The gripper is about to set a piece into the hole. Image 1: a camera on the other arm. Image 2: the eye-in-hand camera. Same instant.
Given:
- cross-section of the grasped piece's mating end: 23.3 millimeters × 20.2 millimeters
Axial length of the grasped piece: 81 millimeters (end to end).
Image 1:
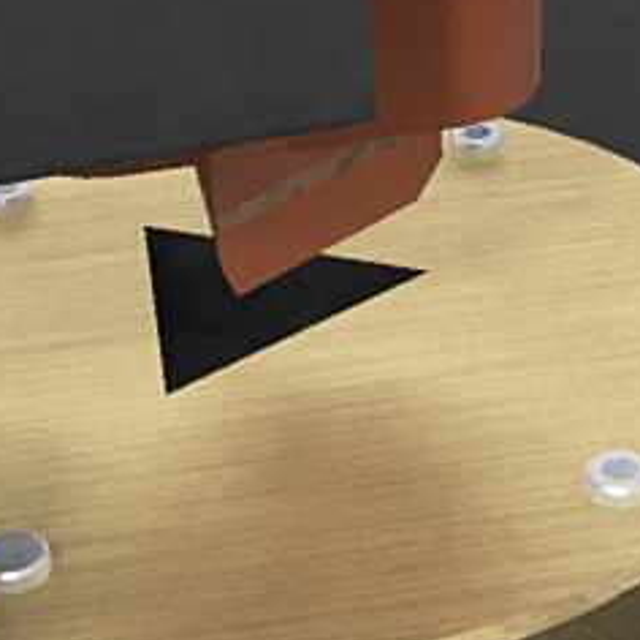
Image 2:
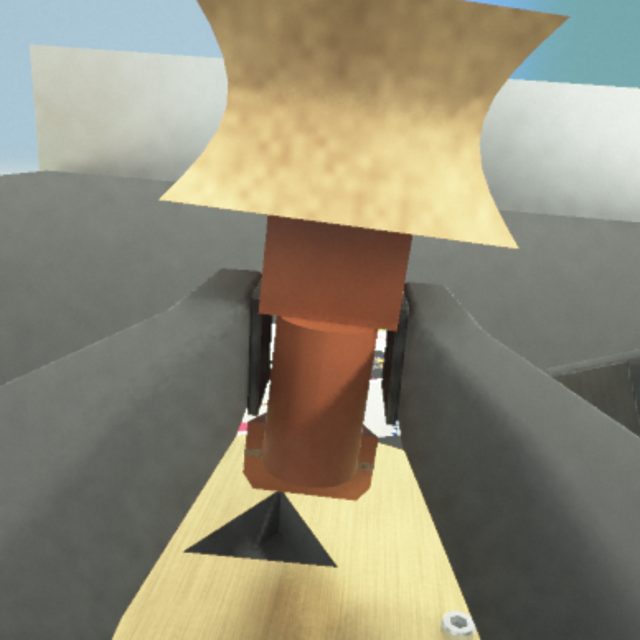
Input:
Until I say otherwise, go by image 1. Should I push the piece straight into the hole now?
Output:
Not yet. Tilt the piece's upper end 3° away from the camera, pivoting on its lower end. Roll it 3° clockwise, as seen from its upper end. Shift the piece 4.0 mm left and 6.4 mm away from the camera. Then push it straight in.
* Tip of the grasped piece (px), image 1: (286, 220)
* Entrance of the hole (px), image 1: (247, 293)
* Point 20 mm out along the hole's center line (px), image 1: (224, 84)
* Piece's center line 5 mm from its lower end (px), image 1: (281, 167)
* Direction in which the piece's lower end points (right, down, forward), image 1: [0.03, 0.73, 0.69]
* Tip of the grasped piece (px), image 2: (306, 479)
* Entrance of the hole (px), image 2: (267, 533)
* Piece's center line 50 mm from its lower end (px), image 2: (340, 220)
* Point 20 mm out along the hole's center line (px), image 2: (271, 440)
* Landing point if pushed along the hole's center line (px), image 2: (303, 525)
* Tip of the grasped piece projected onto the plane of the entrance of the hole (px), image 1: (295, 328)
